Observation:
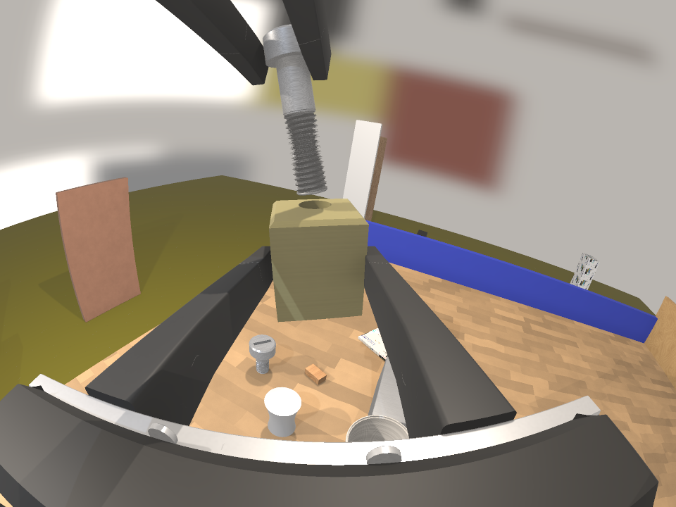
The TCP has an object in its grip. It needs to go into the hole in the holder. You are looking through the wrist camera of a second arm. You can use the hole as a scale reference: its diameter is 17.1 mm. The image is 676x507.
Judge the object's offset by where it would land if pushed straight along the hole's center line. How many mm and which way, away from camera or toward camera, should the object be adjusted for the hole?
6.0 mm away from the camera.
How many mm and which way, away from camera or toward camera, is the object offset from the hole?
6.0 mm toward the camera.
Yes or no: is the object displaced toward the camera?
Yes
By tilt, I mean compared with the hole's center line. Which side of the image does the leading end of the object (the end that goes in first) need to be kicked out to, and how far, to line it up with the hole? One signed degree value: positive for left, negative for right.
9°
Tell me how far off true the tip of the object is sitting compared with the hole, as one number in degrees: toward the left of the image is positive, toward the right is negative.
-9°
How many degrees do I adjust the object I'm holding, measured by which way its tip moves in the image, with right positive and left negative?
-9°
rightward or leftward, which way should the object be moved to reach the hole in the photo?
rightward
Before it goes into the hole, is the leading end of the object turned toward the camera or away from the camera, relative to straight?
toward
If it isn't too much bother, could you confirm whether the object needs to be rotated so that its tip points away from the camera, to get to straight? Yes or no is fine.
Yes
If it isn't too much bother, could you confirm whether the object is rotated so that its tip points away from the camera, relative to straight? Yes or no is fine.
No
